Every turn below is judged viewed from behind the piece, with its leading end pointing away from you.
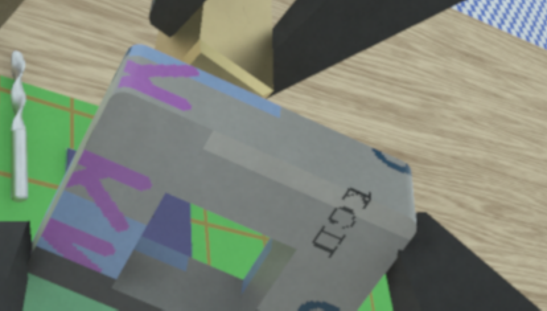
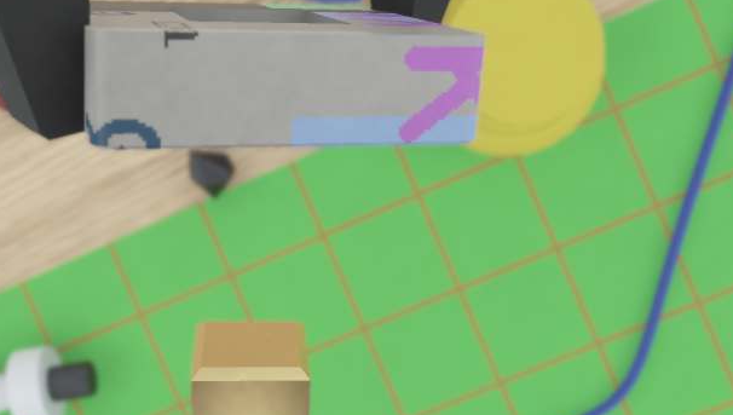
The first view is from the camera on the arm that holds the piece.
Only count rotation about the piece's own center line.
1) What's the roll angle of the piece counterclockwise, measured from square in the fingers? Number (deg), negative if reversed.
-25
